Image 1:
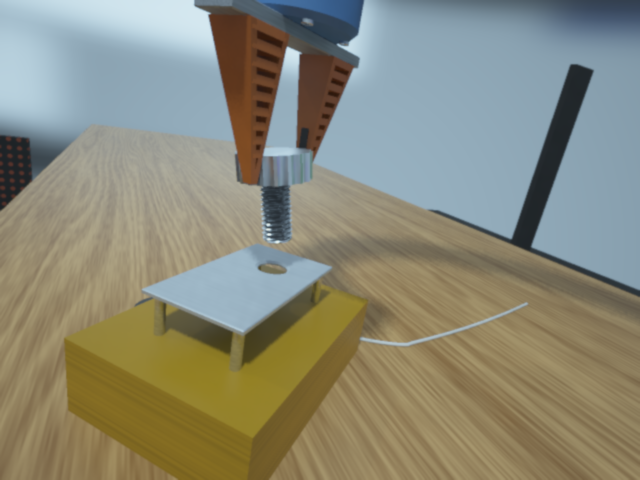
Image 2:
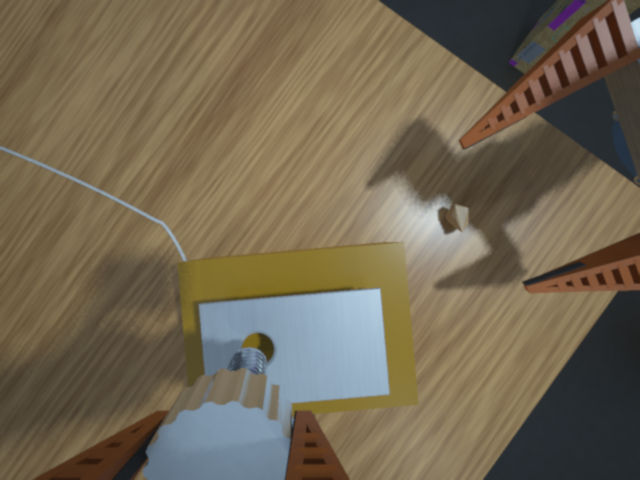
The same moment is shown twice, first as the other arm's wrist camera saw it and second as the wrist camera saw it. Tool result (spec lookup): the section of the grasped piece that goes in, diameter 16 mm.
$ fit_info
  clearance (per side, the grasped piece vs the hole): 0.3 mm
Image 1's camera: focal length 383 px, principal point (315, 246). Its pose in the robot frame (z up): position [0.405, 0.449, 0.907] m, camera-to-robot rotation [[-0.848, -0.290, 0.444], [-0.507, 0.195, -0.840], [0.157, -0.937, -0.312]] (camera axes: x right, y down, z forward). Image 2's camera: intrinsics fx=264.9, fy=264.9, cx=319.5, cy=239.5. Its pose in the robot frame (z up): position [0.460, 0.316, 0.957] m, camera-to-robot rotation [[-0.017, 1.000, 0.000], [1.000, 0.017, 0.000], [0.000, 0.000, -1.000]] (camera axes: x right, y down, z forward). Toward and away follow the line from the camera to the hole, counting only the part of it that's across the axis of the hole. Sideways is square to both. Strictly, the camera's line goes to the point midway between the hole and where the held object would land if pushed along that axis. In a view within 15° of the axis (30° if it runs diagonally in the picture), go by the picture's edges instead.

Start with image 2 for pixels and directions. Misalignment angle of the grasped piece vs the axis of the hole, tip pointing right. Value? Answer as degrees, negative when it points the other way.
-9
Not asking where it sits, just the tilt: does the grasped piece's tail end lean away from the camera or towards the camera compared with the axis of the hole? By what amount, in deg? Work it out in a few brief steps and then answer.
Tip at (248, 363)
30 mm back along its center line: (234, 418)
If it were straight, that would be at (223, 407)
The difference has a component of 5.6 px away from the camera
At about 3.12 px/mm, that's 5.6 / 3.12 = 1.8 mm
Its tail end leans asin(1.8 / 30) = 3° that way, so its tip points towards the camera
Answer: 3 degrees away
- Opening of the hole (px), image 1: (272, 267)
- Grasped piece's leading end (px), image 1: (277, 239)
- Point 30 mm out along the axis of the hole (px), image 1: (279, 215)
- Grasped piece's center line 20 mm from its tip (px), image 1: (276, 202)
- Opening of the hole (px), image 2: (257, 349)
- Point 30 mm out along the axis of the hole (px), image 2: (238, 382)
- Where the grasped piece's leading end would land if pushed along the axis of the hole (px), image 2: (257, 347)
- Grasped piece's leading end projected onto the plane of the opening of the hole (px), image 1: (273, 267)
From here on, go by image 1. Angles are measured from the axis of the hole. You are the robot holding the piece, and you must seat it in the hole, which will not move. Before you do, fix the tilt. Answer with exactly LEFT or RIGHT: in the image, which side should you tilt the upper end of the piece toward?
RIGHT
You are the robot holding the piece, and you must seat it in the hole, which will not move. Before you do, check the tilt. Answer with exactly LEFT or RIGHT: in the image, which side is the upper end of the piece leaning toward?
LEFT
